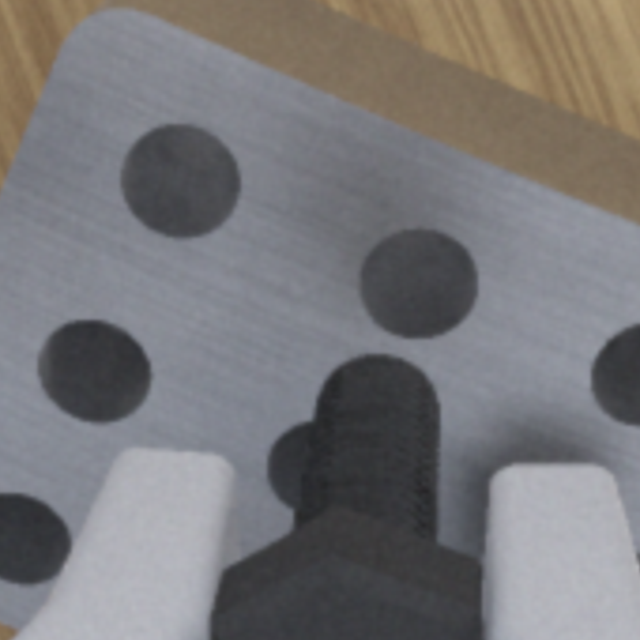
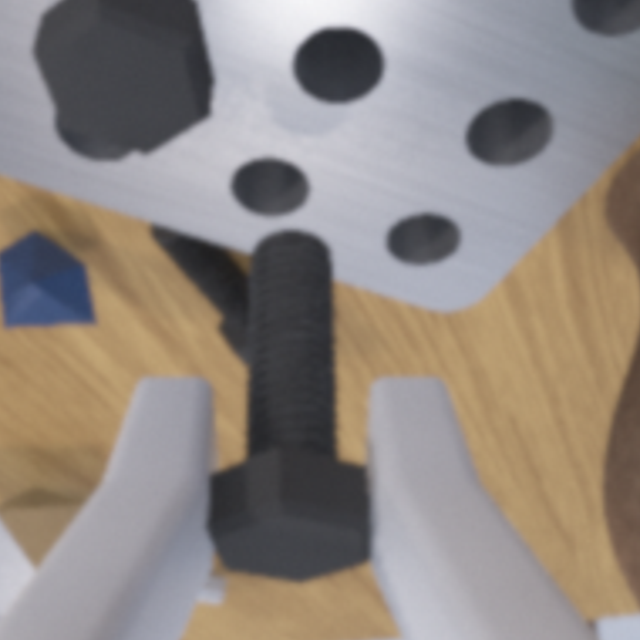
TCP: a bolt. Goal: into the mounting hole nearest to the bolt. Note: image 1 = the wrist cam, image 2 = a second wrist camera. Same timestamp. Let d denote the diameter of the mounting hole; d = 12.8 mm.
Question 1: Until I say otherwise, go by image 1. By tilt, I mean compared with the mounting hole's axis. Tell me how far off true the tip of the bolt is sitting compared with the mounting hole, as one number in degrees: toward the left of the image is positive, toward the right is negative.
-2°
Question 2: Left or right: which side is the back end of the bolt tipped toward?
Left
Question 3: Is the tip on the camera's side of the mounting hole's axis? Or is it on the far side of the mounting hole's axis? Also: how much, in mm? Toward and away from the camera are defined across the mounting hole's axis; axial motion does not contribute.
far side, 5.5 mm
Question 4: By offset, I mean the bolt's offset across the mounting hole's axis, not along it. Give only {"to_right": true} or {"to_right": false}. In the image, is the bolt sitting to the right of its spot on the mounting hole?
{"to_right": false}
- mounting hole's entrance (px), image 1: [418, 284]
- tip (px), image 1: [378, 405]
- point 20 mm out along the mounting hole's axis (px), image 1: [422, 357]
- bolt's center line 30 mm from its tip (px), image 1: [360, 569]
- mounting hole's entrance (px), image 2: [270, 188]
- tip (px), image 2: [291, 256]
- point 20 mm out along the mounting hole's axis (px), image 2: [264, 286]
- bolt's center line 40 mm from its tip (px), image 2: [291, 505]
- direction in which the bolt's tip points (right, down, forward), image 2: [0.00, -0.85, 0.52]
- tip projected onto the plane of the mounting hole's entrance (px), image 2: [295, 161]
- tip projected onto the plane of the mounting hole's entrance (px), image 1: [379, 332]
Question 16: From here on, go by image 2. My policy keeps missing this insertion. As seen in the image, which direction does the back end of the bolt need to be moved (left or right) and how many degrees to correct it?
Left, 2 degrees
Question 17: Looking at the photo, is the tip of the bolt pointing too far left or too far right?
It's pointing too far left.
